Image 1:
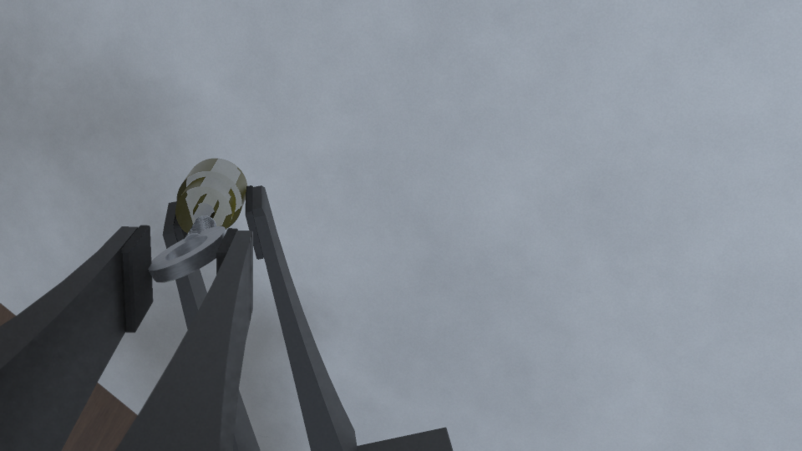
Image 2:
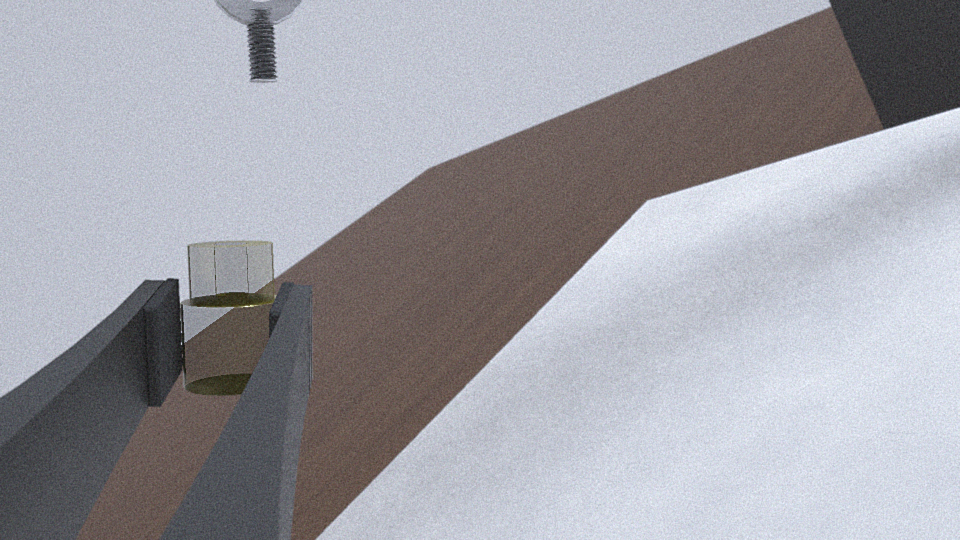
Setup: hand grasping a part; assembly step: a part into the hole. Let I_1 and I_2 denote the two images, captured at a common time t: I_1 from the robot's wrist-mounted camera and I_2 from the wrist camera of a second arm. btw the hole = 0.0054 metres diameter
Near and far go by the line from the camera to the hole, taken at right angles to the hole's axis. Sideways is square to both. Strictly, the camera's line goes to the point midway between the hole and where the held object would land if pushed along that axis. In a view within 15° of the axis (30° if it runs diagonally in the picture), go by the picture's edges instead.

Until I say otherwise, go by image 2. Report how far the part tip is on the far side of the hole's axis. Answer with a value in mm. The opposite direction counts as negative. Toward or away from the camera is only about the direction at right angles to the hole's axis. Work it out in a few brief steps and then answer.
Image 2: leading end at (263, 81), hole at (230, 243)
Image 1: leading end at (205, 225), hole at (203, 213)
Let g be the gap along the axis, d the offset away from image 2's camera, and s the offset to the right in image 2
s ≈ 6.5 mm
In image 2 it looks 27.4 mm out along the axis: 1.0 g + 0.08 d = 27.4
In image 1 it looks 1.6 mm across the axis (right is positive): -0.75 d + 0.66 s = 1.6
Solving: g = 27.1 mm, d = 3.6 mm
Final answer: +3.6
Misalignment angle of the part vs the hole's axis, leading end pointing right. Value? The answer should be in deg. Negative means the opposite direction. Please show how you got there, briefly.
Leading end at (263, 81)
10 mm back along its center line: (260, 21)
If it were straight, that would be at (261, 21)
The difference has a component of 1.3 px left
At about 6.05 px/mm, that's 1.3 / 6.05 = 0.2 mm
Its back end leans asin(0.2 / 10) = 1° that way, so its leading end points right
Final answer: +1
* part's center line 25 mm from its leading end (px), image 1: (182, 267)
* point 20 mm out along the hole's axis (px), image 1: (190, 239)
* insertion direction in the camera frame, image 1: [-0.07, -0.30, 0.95]
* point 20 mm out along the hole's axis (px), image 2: (225, 123)
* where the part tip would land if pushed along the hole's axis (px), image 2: (269, 240)
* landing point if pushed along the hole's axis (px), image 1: (222, 192)
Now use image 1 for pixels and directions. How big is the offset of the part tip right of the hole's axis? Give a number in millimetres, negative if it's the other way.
+1.7
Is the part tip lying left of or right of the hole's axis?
right
